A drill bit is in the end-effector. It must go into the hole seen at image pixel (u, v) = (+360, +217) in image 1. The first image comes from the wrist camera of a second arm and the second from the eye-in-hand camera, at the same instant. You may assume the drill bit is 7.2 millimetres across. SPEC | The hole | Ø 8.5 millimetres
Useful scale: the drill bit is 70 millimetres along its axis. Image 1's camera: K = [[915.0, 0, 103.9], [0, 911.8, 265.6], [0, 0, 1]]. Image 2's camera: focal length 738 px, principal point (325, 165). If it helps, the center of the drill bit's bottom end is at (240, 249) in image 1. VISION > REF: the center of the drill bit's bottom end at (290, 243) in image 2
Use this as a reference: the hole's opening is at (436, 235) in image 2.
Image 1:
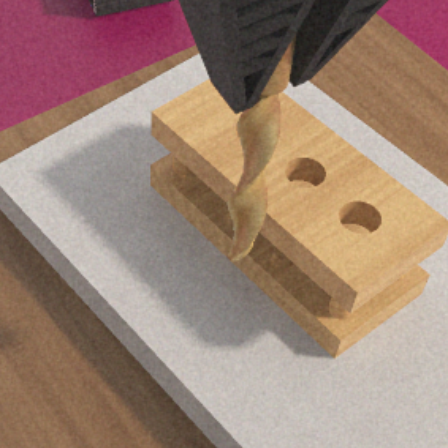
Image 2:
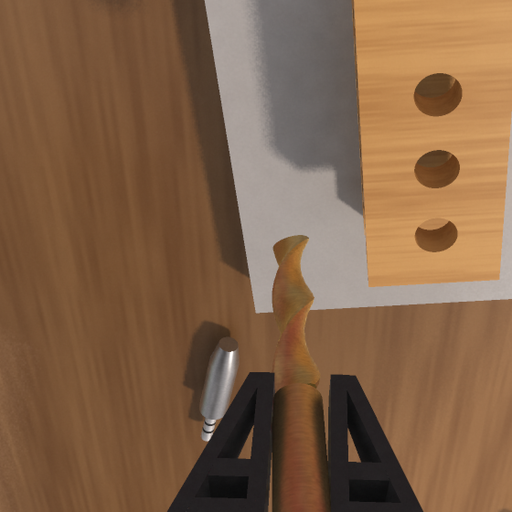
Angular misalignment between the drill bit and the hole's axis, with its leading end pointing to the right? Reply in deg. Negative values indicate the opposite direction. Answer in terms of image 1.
1
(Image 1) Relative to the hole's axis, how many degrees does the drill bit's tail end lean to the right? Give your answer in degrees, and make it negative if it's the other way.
-1
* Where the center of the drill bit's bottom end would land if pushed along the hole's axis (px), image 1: (237, 270)
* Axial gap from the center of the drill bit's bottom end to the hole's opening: 0.0067 m
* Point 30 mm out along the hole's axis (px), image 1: (393, 109)
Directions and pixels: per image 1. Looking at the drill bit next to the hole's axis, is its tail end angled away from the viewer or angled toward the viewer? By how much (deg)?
5° away
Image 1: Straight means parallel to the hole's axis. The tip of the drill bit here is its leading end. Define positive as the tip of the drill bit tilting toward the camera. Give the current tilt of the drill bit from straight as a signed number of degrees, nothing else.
5
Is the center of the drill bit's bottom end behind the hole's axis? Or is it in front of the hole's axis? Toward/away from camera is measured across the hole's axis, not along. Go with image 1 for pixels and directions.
In front
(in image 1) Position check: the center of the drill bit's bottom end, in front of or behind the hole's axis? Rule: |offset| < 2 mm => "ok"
In front
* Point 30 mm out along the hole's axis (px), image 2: (460, 348)
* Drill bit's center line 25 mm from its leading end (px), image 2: (294, 333)
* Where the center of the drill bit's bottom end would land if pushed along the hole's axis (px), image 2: (292, 222)
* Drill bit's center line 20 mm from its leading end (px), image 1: (252, 171)
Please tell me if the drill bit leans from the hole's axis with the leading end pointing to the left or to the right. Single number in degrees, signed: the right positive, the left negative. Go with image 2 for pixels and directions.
-4
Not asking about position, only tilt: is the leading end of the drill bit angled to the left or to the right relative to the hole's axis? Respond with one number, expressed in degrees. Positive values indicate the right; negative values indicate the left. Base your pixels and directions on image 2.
-4
